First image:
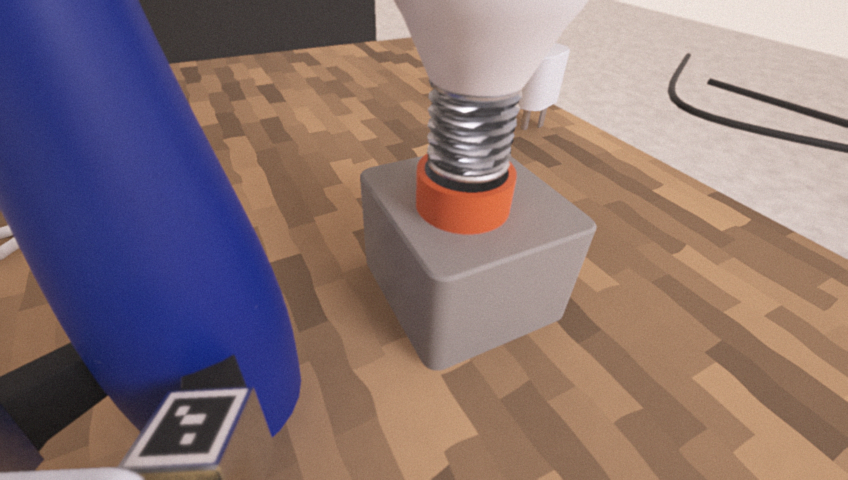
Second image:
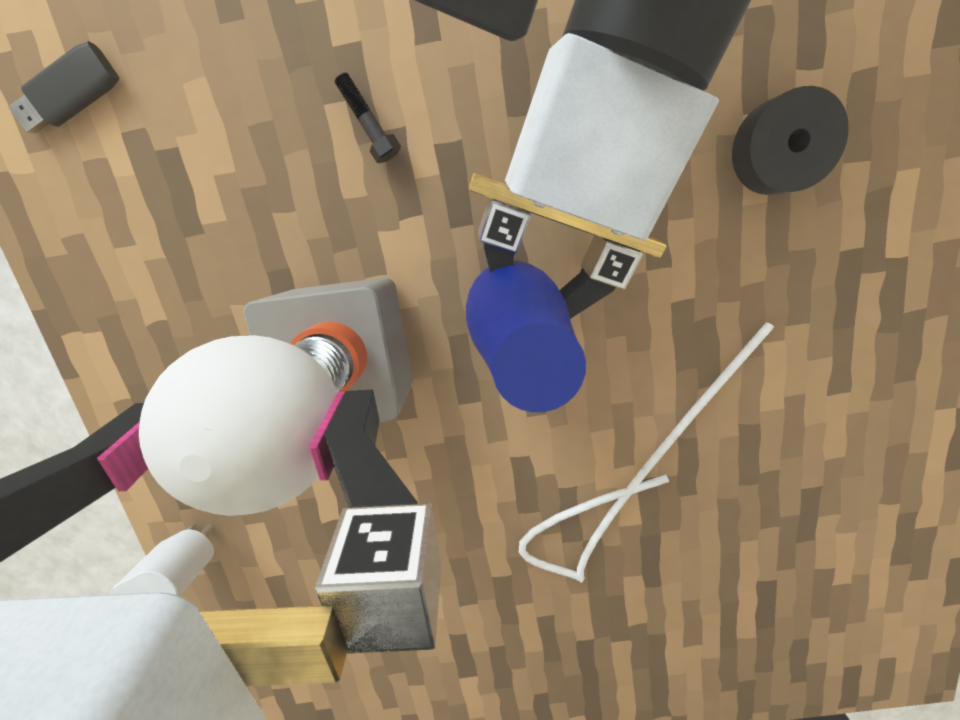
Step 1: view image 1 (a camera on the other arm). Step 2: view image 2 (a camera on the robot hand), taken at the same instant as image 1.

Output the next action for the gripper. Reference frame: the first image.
It's lined up and straight, so guide it straight in.
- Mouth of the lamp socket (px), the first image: [466, 169]
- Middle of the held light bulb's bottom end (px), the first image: [467, 162]
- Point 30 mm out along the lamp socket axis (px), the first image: [477, 71]
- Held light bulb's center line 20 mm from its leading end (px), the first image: [474, 99]
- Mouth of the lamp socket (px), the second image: [322, 363]
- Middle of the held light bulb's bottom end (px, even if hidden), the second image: [320, 365]
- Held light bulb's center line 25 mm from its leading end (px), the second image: [295, 385]
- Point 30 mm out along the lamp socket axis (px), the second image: [292, 388]
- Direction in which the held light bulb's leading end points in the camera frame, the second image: [0.00, -0.28, 0.96]
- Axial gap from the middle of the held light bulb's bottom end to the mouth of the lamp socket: 0.0023 m
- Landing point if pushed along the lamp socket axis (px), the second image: [322, 363]
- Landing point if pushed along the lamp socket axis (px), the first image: [466, 169]

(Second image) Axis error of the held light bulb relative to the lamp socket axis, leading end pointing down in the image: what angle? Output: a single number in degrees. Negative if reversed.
0.0
